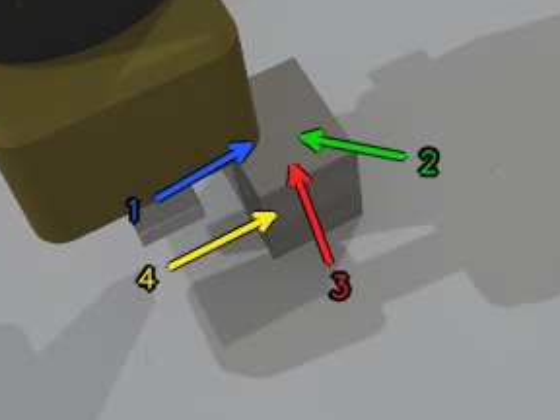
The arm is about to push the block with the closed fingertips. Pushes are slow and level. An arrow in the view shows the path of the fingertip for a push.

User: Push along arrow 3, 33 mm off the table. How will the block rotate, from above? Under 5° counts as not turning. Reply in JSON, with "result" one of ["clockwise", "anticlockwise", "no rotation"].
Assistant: {"result": "no rotation"}
